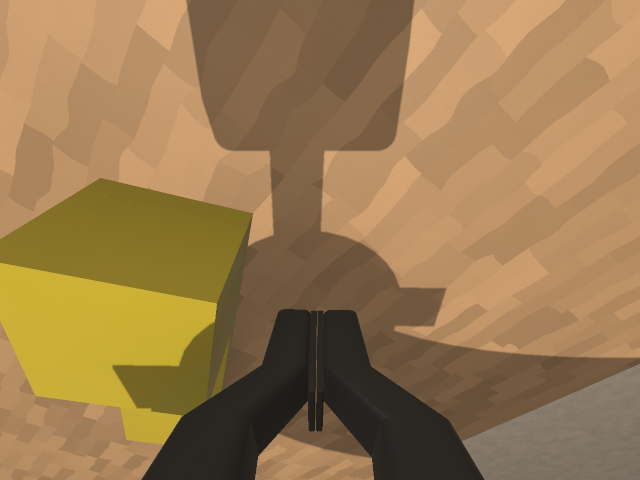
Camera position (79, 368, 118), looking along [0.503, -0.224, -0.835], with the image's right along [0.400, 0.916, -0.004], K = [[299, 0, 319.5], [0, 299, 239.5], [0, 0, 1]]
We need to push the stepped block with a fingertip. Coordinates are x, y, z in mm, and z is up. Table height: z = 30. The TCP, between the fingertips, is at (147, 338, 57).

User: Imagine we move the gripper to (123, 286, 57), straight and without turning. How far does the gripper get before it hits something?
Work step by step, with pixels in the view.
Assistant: Path of the gripper's tip: (317, 331) to (131, 328)
Height above the table: 27 mm to 27 mm
After 10 mm, a finger hits the stepped block at (209, 354).
Answer: About 10 mm

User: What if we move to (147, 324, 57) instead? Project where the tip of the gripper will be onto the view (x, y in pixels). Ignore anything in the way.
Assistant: (276, 343)

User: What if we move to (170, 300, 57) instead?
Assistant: (250, 395)

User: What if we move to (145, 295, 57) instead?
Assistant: (198, 361)

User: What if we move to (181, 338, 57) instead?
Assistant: (354, 388)
